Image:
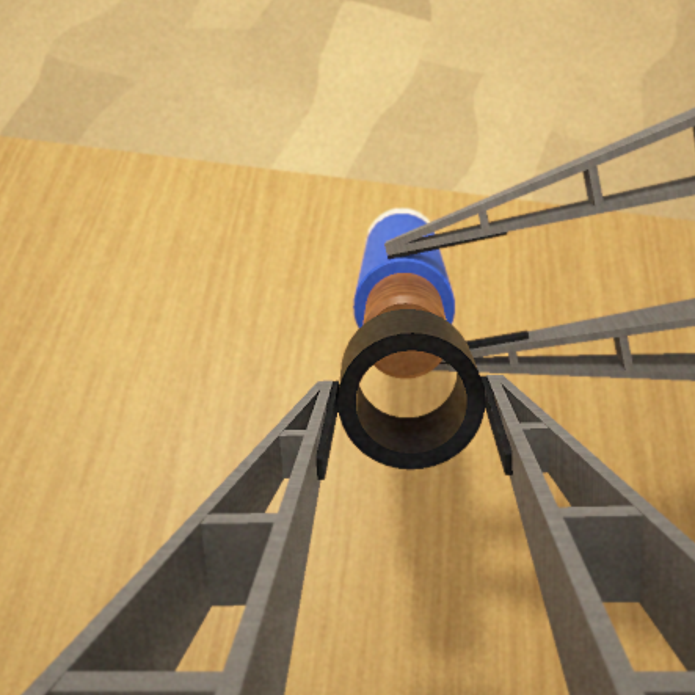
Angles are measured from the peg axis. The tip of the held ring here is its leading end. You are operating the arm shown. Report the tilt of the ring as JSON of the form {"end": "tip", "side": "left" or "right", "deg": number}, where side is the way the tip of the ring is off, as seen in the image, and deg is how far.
{"end": "tip", "side": "left", "deg": 2}

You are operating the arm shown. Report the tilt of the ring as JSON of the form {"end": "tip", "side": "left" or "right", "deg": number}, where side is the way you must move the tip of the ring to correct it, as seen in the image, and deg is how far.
{"end": "tip", "side": "right", "deg": 2}

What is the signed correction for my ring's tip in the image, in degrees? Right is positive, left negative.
2°

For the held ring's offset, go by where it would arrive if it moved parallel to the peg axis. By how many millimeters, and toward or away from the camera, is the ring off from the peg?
2.5 mm away from the camera.

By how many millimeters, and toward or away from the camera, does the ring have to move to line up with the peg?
2.5 mm toward the camera.
